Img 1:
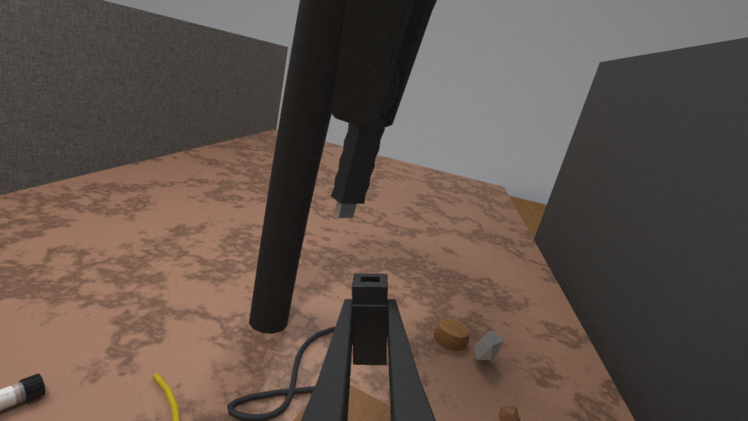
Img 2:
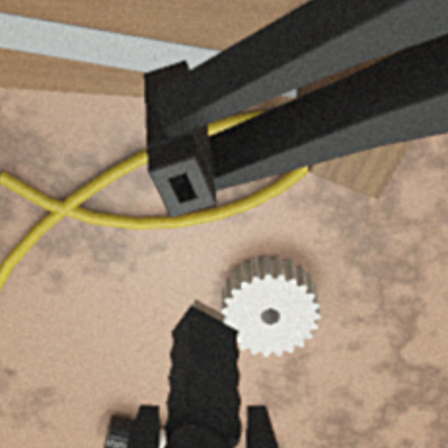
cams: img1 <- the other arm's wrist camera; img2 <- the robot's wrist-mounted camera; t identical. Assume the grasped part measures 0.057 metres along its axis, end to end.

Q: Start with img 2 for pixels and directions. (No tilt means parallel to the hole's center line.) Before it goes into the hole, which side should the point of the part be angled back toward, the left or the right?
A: It should be angled back toward the left.

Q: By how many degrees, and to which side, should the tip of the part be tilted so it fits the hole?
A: 4° to the left

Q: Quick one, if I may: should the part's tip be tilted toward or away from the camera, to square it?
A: Toward

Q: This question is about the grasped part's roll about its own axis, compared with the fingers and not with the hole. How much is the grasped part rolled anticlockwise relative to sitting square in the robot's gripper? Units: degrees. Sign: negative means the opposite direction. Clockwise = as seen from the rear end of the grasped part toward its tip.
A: -32

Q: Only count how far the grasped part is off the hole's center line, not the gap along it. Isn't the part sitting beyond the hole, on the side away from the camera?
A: Yes

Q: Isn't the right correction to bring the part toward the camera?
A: Yes

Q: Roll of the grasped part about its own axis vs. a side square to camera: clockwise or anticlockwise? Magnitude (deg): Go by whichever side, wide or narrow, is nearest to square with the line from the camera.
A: Clockwise, 31°

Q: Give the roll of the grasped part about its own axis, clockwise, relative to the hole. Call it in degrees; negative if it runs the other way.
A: -39

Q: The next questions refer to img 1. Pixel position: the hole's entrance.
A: (370, 279)

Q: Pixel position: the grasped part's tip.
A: (343, 216)

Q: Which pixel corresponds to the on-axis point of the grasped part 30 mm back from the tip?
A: (363, 138)

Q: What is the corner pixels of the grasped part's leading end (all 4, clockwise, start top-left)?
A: (333, 214), (348, 214), (353, 217), (338, 218)

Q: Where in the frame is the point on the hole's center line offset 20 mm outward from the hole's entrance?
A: (370, 231)

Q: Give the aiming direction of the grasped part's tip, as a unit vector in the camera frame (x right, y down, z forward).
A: [-0.26, 0.91, 0.33]

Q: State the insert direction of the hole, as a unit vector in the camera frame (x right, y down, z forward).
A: [0.00, 0.95, 0.32]

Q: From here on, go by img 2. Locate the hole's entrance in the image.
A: (182, 188)

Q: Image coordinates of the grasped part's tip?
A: (205, 312)

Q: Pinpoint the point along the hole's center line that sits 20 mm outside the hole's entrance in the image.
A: (188, 255)

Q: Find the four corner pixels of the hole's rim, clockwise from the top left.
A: (167, 178), (186, 172), (198, 198), (179, 204)

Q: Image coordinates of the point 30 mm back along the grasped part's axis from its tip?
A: (203, 410)

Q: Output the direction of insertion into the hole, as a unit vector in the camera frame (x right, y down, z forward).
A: [-0.07, -0.63, 0.77]

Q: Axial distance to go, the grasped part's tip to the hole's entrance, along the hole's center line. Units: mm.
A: 26.0 mm

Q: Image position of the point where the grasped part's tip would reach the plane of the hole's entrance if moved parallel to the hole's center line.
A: (197, 222)

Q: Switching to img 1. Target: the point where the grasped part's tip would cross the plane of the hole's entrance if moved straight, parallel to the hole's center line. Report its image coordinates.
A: (344, 278)

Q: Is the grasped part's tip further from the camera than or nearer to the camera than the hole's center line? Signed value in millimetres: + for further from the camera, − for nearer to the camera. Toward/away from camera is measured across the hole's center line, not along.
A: 1.1

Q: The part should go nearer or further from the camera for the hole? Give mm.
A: Nearer, 1.1 mm.
